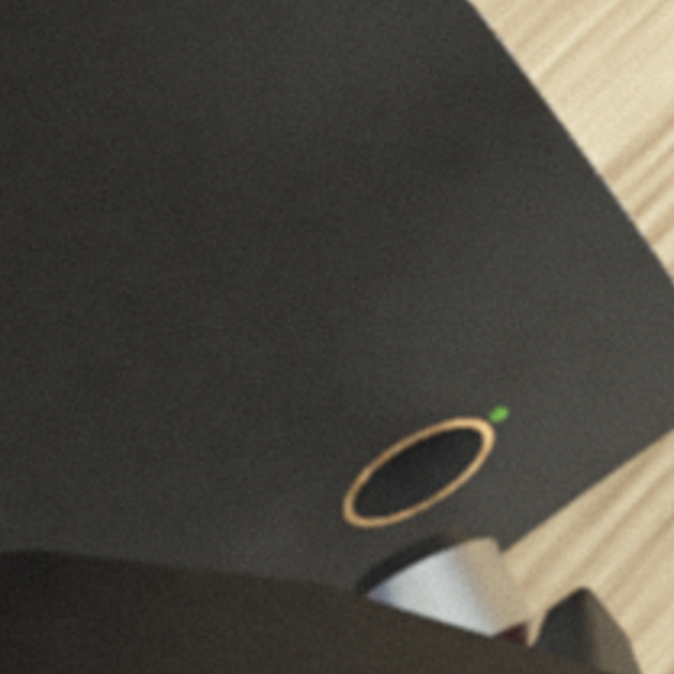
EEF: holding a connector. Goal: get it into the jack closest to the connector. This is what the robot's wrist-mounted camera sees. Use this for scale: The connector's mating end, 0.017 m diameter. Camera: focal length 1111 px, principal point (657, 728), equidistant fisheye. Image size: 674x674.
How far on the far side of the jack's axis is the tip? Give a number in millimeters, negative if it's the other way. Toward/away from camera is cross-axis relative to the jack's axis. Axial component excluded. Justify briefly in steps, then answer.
Tip at (408, 558), jack at (419, 473)
Gap along the axis ≈ 12.5 mm
Pushed straight in, it lands at (351, 462)
Its miss has a component of 44.7 px to the near side
Scale that way ≈ 3.77 px/mm
Offset = 44.7 / 3.77 = 11.9 mm
Answer: -11.9
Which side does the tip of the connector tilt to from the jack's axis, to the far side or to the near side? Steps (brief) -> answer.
If it were straight, the connector would be seen about 70° from end-on
It's seen about 79° from end-on
Its tail end leans 79 - 70 = 9° to the far side, so its tip points to the near side
Answer: near side
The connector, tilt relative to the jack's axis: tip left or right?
right
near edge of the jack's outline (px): (404, 445)
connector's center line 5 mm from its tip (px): (430, 602)
